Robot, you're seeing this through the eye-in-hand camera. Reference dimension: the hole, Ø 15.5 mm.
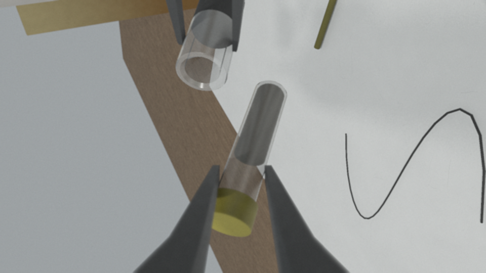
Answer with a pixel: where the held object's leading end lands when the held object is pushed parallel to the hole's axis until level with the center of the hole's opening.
(271, 88)
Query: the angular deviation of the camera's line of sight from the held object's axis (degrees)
47.3 degrees
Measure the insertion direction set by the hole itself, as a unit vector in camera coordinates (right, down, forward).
[0.14, -0.80, 0.58]
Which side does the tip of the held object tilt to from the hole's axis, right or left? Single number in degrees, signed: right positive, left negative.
8.1
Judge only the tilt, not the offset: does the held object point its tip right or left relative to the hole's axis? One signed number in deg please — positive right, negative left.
8.1
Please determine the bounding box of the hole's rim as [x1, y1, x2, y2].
[183, 59, 219, 85]
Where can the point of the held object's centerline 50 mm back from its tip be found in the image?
(237, 192)
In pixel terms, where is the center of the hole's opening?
(201, 73)
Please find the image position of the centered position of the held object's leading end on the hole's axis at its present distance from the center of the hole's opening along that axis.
(200, 75)
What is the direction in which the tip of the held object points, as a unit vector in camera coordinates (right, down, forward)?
[0.28, -0.77, 0.57]
